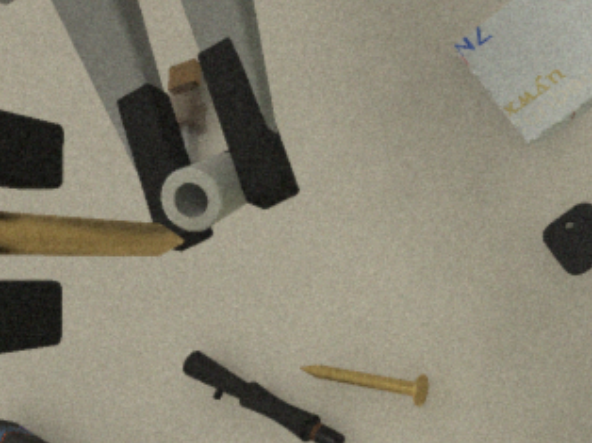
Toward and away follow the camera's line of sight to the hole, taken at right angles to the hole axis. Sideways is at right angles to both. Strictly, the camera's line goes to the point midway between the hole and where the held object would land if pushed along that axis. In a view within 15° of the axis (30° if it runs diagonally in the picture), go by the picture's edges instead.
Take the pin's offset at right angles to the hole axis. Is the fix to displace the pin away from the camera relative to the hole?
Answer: No

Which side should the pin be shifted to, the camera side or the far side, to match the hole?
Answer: The camera side, 5.7 mm.

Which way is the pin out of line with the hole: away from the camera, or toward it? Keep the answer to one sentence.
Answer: It is out of line away from the camera.

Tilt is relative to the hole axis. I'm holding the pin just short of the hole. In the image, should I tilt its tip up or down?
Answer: Up

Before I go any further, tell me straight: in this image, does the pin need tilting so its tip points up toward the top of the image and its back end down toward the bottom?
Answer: Yes

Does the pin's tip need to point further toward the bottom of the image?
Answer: No

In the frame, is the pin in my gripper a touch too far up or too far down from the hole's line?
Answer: down

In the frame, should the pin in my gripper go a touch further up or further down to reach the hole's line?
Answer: up
